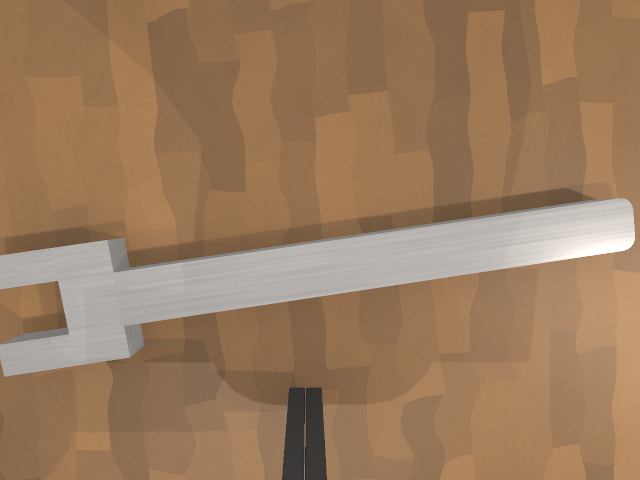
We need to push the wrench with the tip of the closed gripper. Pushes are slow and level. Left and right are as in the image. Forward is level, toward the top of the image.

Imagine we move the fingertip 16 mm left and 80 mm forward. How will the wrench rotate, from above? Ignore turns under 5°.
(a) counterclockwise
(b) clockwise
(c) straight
b

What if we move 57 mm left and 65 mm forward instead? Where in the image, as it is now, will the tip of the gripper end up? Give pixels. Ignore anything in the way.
[83, 166]

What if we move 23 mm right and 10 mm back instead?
[387, 434]
